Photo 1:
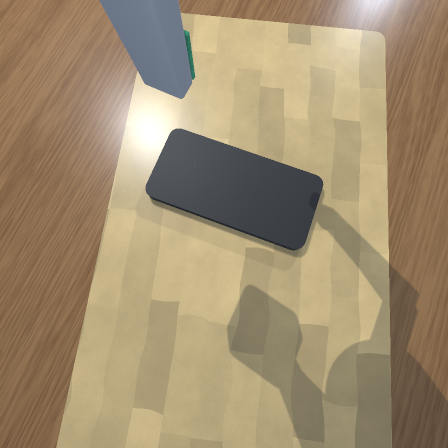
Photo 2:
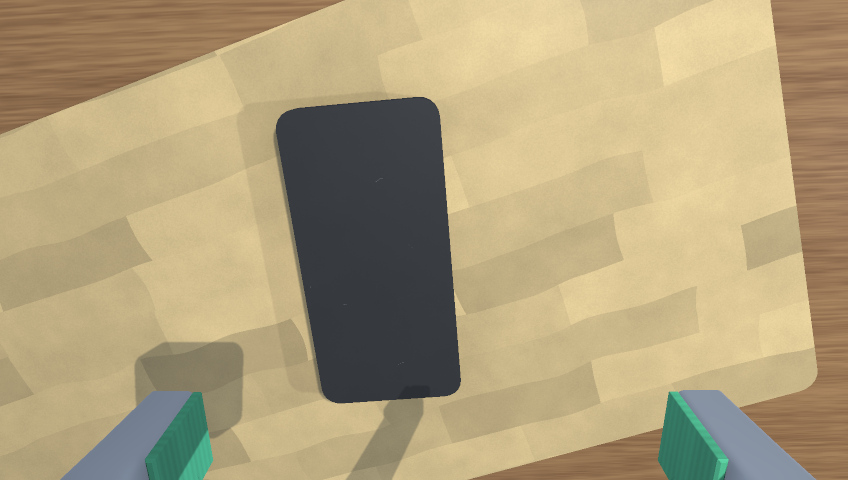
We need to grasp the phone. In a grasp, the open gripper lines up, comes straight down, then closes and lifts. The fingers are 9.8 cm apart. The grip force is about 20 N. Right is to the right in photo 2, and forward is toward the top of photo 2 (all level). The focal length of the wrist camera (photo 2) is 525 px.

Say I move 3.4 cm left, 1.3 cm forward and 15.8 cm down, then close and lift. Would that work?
Yes.

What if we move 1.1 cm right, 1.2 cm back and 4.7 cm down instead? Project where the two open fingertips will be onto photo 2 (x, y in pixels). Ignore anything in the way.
(311, 359) and (629, 358)

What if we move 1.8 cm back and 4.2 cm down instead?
(271, 384) and (595, 383)
